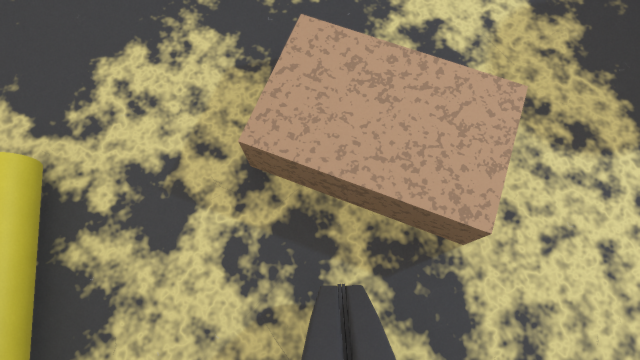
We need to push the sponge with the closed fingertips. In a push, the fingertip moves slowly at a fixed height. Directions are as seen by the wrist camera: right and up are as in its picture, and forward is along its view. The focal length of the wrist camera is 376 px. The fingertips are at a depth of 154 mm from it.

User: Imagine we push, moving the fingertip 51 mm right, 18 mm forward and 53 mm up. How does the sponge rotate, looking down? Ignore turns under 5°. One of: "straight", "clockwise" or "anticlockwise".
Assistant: anticlockwise

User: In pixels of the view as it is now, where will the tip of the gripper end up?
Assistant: (450, 165)
